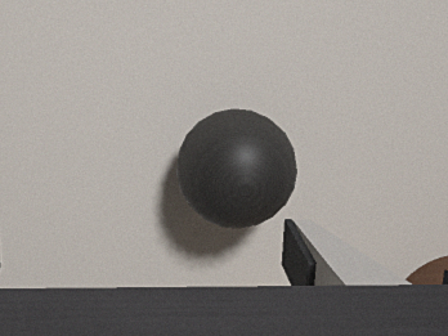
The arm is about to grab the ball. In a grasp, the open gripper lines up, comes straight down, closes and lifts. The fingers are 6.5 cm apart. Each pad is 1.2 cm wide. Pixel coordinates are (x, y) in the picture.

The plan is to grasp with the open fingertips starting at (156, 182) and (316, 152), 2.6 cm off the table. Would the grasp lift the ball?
Yes.
